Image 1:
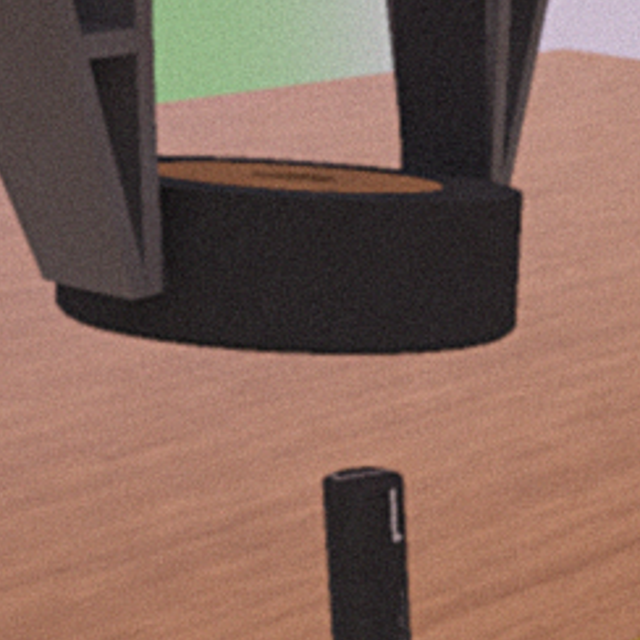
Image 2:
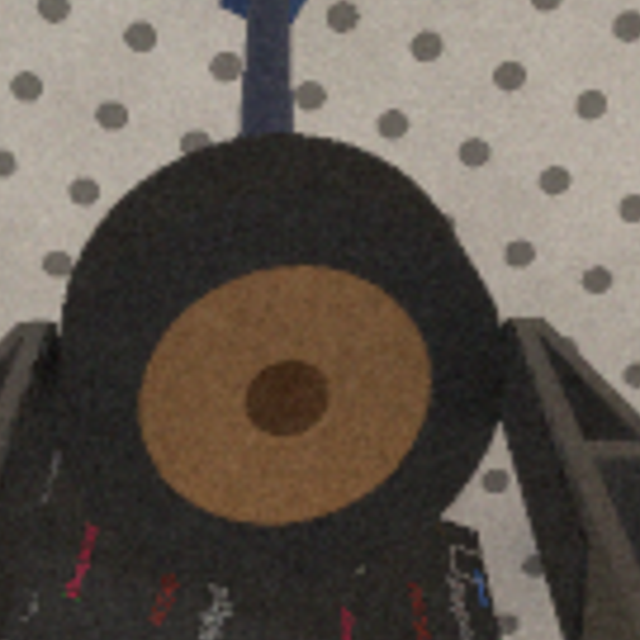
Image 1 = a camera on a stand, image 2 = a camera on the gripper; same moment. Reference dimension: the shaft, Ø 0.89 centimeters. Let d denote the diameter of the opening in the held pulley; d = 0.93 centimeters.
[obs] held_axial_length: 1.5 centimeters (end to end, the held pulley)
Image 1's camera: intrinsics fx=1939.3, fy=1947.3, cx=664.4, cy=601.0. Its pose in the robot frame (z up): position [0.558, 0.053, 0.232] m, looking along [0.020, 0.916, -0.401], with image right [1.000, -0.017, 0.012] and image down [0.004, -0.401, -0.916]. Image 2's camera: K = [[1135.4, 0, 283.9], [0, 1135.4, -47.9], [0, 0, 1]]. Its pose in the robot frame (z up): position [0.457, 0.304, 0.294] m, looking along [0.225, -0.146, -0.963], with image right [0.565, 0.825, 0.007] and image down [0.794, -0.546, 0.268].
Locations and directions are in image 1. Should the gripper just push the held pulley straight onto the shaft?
Not yet. Swing the held pulley's back end 5° left and 7° to the near side, pivoting on its leading end. Shift the held pulley 7 mm right and 8 mm to the near side. Then slide it straight on.
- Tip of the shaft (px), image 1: (363, 480)
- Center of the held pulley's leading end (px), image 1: (291, 317)
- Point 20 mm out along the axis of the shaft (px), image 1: (353, 300)
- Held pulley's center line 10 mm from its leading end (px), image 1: (293, 224)
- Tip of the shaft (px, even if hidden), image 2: (262, 315)
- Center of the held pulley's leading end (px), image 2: (268, 320)
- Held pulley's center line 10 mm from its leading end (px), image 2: (280, 370)
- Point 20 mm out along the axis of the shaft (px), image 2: (260, 413)
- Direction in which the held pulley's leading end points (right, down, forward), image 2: [-0.15, -0.25, 0.96]
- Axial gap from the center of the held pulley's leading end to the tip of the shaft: 16 mm
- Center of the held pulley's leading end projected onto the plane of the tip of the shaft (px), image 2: (269, 249)
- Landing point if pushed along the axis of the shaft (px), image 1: (300, 460)
